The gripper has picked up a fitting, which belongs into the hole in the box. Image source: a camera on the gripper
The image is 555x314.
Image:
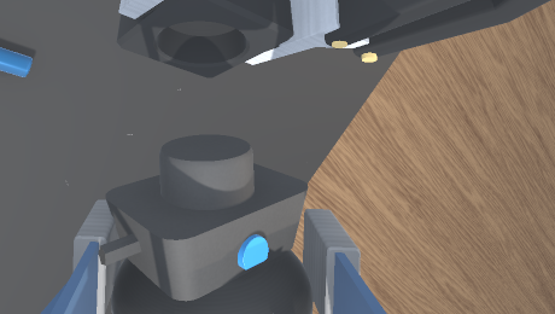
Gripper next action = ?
Swing the fitting's rear end 3° left and 32° closer to the camera, pivoting on its tip. Move the fitting 2.0 mm left. Then guide it straight in.
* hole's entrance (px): [201, 46]
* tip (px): [205, 146]
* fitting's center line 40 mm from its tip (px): [210, 282]
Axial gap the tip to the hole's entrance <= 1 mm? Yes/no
no
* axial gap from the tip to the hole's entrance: 33.5 mm
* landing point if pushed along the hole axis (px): [207, 45]
